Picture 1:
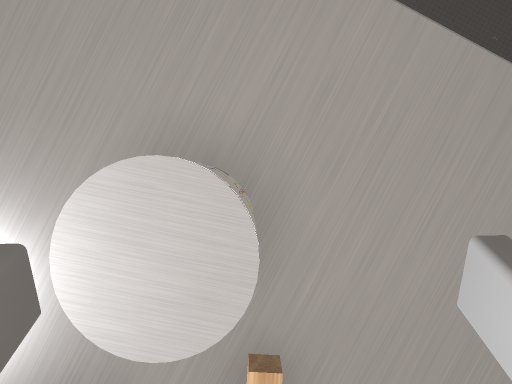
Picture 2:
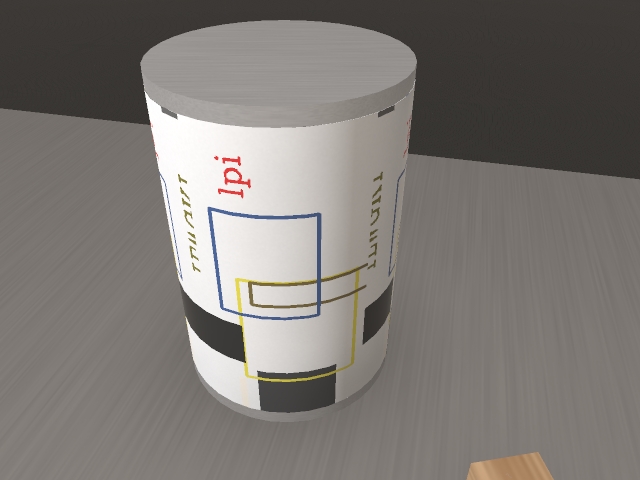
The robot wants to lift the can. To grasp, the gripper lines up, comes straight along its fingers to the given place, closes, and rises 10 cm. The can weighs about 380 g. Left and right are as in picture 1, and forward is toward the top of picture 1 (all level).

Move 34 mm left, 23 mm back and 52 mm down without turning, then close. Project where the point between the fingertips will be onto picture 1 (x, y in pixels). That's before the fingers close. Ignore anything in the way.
(154, 308)

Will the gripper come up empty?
Yes.

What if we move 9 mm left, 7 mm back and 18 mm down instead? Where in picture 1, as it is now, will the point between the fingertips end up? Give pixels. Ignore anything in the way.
(218, 288)
